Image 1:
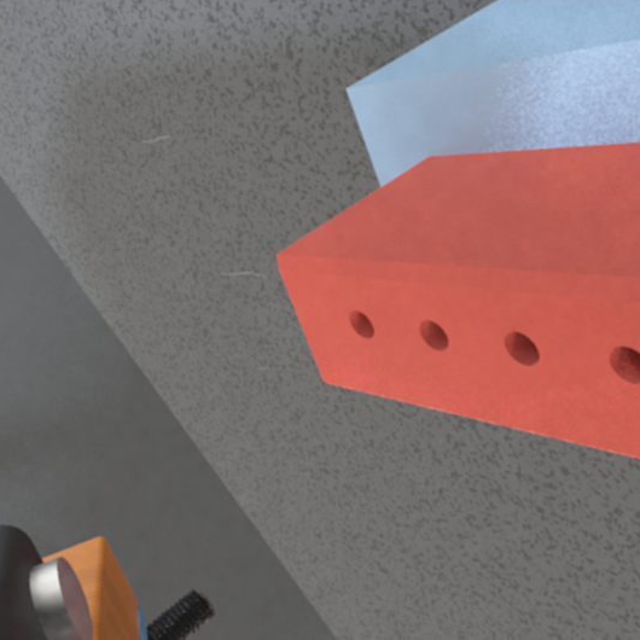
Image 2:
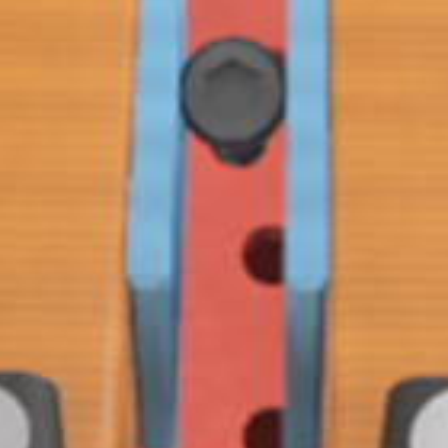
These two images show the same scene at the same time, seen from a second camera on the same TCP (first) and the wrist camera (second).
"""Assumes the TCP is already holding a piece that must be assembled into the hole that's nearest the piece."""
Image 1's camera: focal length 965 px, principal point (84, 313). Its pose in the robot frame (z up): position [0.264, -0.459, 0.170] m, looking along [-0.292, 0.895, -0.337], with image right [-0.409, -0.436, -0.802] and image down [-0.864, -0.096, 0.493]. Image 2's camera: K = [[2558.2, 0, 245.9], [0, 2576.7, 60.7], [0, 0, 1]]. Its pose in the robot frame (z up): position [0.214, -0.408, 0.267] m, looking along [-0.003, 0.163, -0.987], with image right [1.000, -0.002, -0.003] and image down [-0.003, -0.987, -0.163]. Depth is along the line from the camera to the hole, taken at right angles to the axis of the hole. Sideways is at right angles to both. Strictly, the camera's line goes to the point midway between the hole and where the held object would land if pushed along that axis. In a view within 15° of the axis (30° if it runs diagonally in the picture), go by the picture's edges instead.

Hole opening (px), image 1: (521, 348)
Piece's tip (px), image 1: (204, 601)
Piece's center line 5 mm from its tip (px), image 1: (160, 637)
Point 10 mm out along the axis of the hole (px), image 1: (453, 402)
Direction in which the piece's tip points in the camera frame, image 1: [0.79, -0.50, 0.35]
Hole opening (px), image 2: (271, 255)
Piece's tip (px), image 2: (238, 139)
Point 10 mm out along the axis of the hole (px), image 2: (272, 240)
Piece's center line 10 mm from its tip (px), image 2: (235, 112)
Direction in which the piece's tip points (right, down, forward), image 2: [0.01, 0.15, 0.99]
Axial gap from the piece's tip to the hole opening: 0.0407 m
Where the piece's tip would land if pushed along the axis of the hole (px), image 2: (242, 224)
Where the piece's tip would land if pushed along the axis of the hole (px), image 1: (510, 362)
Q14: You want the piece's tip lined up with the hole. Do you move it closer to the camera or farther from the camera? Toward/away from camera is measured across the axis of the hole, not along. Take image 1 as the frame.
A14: Closer
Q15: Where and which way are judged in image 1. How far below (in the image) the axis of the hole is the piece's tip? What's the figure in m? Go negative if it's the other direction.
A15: +0.0003
